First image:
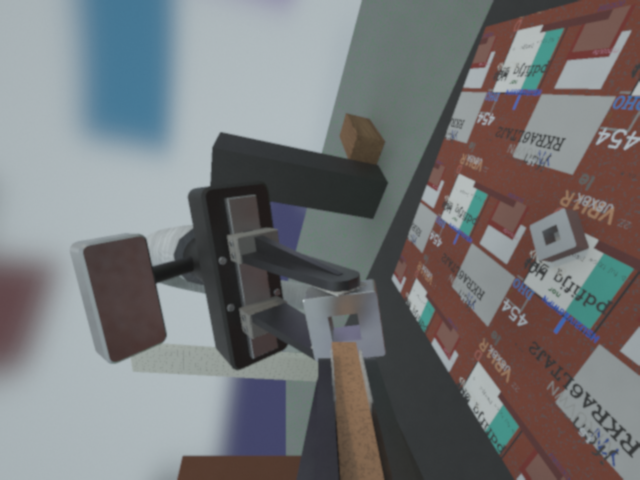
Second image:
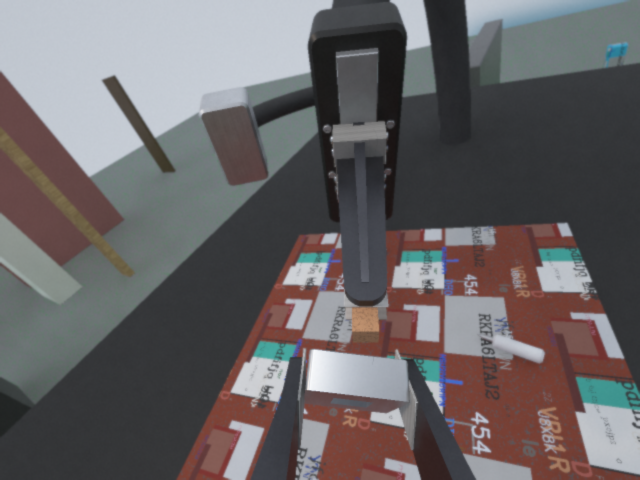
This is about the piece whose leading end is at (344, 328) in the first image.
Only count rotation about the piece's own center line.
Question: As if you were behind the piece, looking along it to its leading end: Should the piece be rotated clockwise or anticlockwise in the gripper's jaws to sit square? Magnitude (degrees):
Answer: Anticlockwise, 4 degrees
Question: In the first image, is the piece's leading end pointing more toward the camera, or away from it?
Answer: Toward
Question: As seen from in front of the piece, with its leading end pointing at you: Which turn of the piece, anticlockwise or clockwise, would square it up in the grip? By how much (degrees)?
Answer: Clockwise, 4 degrees
